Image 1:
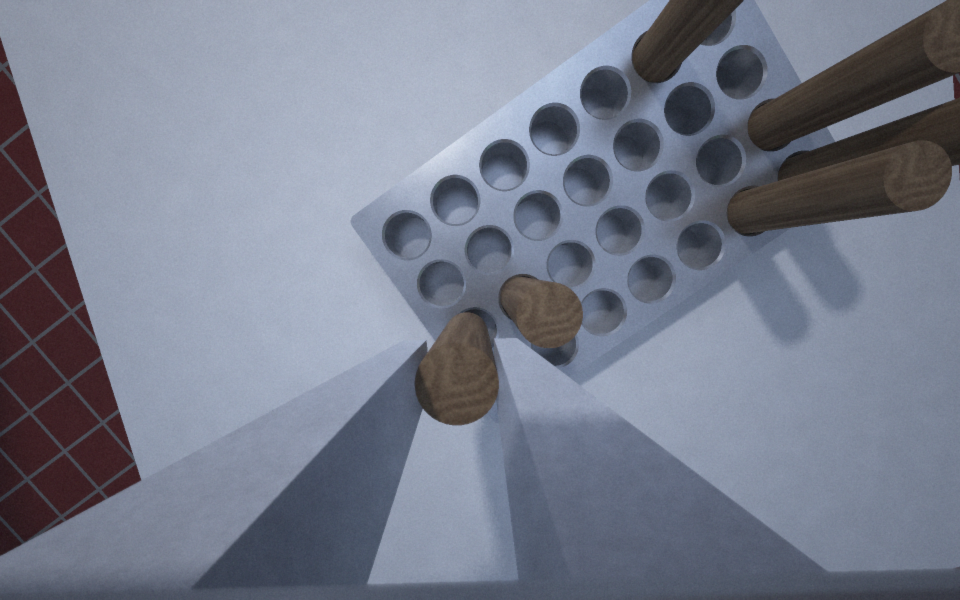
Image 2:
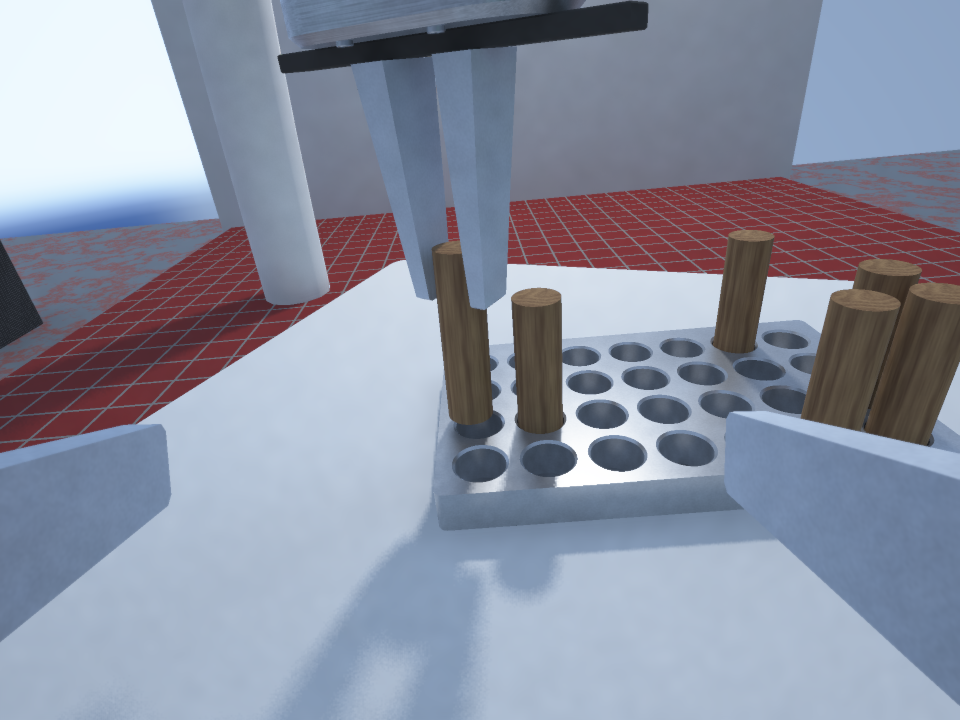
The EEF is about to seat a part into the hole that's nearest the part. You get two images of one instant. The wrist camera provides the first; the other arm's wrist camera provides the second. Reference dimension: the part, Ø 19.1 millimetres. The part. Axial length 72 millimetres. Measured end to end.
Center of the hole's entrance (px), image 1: [475, 331]
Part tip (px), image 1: [466, 333]
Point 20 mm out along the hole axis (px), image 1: [474, 340]
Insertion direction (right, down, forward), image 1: [-0.01, -0.09, 1.00]
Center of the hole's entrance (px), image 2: [479, 423]
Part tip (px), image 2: [470, 412]
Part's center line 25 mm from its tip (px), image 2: [466, 360]
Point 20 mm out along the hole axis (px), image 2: [475, 383]
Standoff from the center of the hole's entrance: 5 mm
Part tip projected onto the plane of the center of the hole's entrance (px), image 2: [471, 421]
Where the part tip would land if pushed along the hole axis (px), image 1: [466, 331]
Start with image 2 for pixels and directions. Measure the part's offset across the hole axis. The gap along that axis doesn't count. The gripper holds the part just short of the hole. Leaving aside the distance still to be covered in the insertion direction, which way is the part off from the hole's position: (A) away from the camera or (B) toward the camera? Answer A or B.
A
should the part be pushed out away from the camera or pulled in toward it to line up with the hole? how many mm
pulled in toward the camera, 2 mm
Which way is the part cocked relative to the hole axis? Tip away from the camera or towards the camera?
Towards
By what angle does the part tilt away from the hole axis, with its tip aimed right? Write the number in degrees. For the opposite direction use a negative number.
-1
